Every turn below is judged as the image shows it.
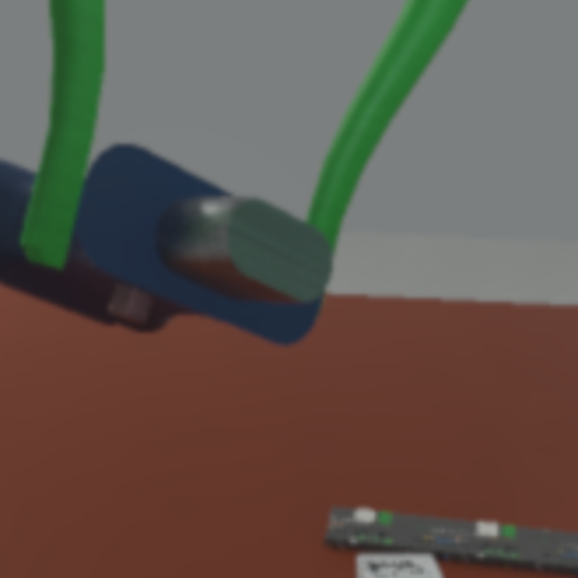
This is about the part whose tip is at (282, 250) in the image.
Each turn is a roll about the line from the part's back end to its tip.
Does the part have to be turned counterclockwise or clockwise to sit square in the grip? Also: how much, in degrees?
Counterclockwise, 8.2 degrees

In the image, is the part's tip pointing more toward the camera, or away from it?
Toward
